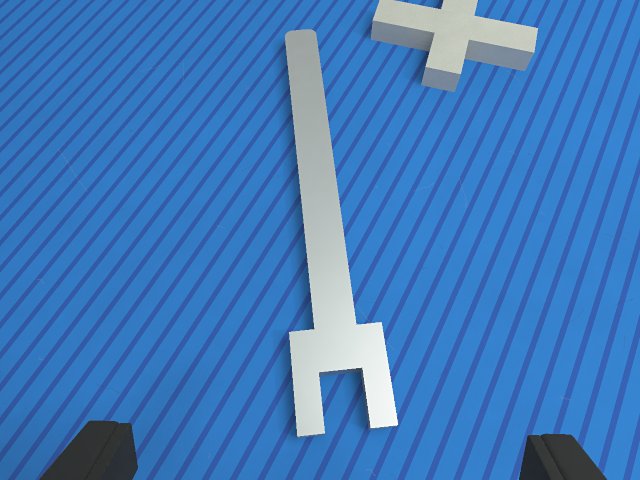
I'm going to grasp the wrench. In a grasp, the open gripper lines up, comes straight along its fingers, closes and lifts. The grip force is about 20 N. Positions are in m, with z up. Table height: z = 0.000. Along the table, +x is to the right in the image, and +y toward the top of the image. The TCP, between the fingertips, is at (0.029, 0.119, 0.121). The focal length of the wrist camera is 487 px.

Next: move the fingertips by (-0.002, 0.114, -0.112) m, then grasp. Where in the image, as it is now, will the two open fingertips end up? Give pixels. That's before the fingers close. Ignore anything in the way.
(247, 206) and (397, 208)

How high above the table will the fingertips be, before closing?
0.009 m

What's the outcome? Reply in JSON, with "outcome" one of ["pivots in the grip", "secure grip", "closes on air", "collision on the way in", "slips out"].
{"outcome": "secure grip"}
